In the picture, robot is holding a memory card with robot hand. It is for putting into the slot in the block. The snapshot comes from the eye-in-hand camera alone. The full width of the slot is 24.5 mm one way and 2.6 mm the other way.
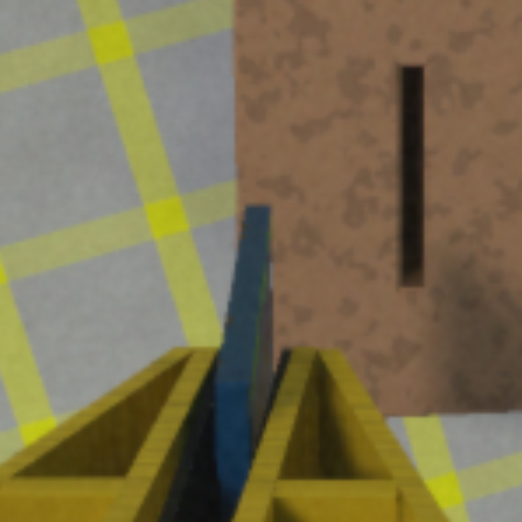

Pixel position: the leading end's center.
(260, 344)

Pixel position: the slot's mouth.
(413, 179)

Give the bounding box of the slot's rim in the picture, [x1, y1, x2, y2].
[400, 67, 425, 289]

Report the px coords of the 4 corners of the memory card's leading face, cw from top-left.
(245, 204), (271, 203), (275, 479), (250, 480)

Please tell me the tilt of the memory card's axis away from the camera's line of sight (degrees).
24°

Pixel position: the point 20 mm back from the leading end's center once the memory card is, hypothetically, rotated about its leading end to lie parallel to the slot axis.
(247, 469)

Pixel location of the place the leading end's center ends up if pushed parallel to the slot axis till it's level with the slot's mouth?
(275, 207)

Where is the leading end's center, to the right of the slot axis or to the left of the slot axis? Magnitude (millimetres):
Left, 14.6 mm

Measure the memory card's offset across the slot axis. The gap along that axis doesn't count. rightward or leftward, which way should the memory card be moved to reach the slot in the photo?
rightward

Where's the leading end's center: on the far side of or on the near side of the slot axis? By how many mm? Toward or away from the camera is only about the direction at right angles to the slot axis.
Far side, 2.2 mm

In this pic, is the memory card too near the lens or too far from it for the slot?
Too far

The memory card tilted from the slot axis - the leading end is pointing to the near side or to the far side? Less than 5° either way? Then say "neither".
neither

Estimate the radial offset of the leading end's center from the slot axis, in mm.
14.8 mm
